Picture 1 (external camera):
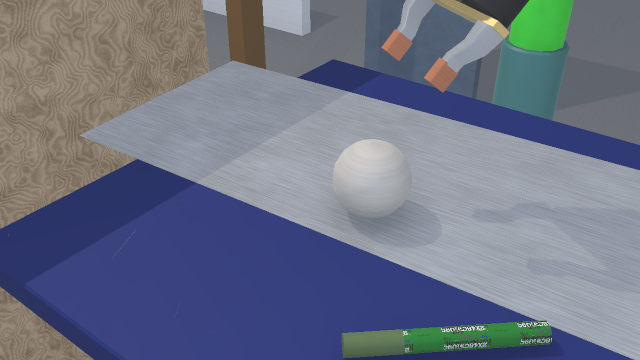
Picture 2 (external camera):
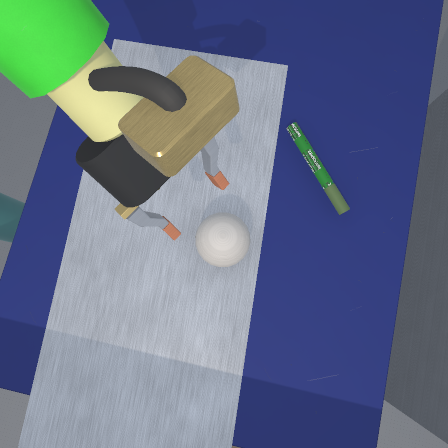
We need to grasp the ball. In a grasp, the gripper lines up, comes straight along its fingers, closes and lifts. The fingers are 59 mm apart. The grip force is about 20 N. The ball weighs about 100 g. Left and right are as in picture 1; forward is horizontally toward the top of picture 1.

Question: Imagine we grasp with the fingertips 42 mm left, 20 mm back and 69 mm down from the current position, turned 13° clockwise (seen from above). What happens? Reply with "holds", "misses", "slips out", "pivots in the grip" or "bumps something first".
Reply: slips out
